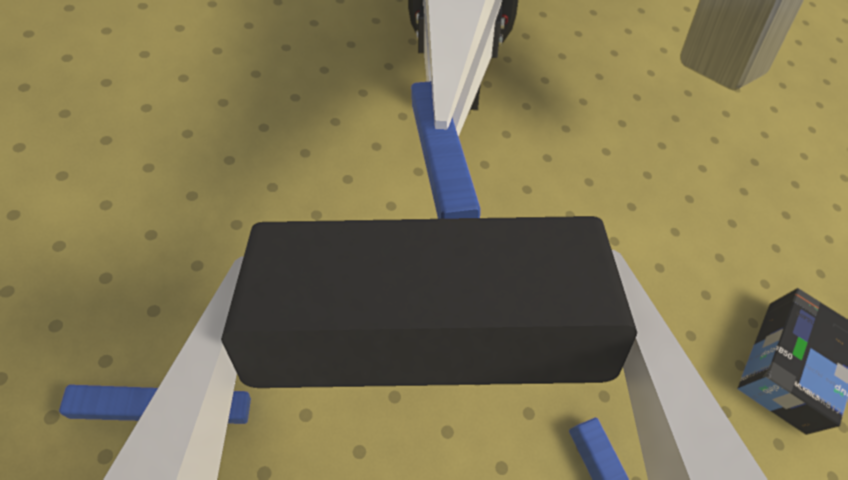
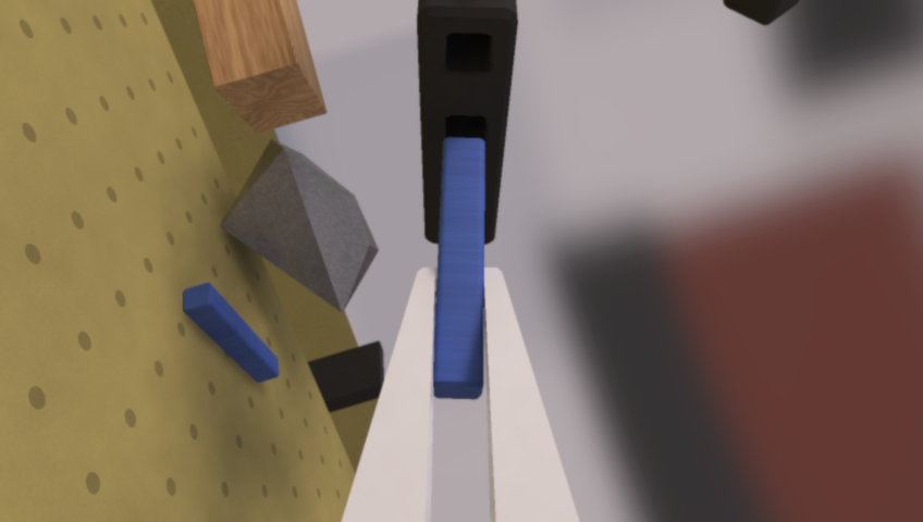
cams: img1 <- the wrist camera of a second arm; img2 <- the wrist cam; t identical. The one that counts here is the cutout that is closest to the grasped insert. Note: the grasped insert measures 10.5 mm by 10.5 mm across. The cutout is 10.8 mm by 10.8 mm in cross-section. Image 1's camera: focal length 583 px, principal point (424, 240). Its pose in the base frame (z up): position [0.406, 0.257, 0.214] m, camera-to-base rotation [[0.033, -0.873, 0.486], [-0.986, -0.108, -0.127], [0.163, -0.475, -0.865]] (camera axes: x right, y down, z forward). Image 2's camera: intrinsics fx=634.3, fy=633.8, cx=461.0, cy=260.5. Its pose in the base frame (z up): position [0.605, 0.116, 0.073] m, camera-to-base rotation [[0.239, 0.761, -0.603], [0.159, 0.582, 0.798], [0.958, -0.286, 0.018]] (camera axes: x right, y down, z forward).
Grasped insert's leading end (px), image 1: (461, 223)
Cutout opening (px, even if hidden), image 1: (455, 244)
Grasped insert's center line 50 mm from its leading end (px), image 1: (432, 116)
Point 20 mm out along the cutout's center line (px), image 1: (452, 191)
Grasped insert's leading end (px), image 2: (463, 149)
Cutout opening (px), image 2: (465, 132)
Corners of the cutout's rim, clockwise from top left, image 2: (445, 116), (487, 117), (485, 148), (445, 147)
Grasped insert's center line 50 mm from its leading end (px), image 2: (458, 331)
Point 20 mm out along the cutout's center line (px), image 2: (465, 188)
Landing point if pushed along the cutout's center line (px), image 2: (463, 127)
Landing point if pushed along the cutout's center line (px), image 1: (462, 245)

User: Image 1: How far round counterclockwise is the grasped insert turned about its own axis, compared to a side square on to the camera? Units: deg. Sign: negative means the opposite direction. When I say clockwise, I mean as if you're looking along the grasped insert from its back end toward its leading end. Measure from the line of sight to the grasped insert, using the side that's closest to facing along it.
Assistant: 11.7

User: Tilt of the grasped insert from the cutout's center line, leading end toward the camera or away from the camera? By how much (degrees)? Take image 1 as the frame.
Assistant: Toward, 0.1°

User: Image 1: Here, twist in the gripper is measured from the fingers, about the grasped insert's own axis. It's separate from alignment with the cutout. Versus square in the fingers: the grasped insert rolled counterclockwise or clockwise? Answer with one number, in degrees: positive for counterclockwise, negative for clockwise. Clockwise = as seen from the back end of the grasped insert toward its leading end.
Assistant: -1.7

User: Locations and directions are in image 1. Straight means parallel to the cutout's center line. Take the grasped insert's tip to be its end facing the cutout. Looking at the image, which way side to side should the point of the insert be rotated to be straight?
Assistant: Left

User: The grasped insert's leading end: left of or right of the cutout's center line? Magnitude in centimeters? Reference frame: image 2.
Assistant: Left, 0.06 cm
